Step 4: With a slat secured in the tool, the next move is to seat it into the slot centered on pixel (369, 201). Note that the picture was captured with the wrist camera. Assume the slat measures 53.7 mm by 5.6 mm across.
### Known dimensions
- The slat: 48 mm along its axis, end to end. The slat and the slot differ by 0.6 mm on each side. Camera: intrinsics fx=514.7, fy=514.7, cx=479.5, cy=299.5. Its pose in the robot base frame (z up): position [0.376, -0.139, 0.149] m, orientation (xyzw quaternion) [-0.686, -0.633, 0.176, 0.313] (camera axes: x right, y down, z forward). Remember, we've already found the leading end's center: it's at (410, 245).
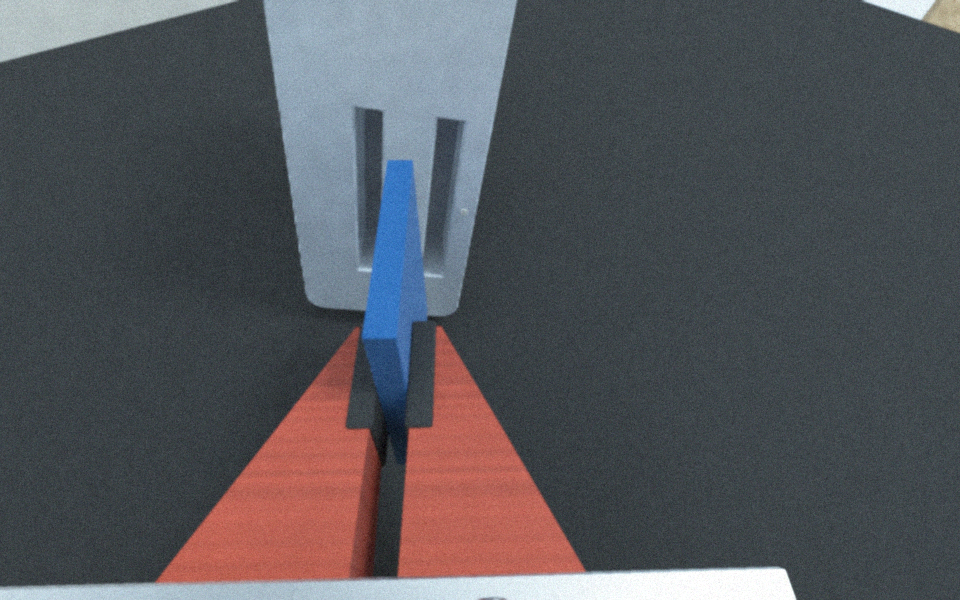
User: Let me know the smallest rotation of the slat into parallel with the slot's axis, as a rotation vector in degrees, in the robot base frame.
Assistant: [0, -2, 0]
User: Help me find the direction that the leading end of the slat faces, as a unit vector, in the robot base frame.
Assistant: [-0.99, 0.11, 0.04]
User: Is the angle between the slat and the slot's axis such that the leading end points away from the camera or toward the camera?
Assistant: toward
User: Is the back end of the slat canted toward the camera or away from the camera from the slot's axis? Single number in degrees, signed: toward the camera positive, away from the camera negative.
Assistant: -2
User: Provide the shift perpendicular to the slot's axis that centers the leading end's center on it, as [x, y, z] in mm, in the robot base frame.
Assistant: [-1.3, -12.3, 0.0]
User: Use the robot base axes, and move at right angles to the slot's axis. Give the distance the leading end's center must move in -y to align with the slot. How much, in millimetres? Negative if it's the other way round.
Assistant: 12
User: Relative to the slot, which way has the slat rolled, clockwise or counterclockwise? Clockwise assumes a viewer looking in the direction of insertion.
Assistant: counterclockwise
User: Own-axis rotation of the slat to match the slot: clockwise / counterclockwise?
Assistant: clockwise
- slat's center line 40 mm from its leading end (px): (399, 379)
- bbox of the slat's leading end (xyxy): [387, 159, 427, 309]
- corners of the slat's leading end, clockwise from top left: (387, 159), (412, 159), (427, 309), (408, 309)
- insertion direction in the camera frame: [-0.03, -0.75, 0.66]
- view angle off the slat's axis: 45 degrees
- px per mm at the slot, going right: 3.7
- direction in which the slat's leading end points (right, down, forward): [-0.03, -0.78, 0.63]
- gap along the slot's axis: 16 mm
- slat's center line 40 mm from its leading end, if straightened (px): (399, 376)
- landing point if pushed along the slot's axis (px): (413, 206)
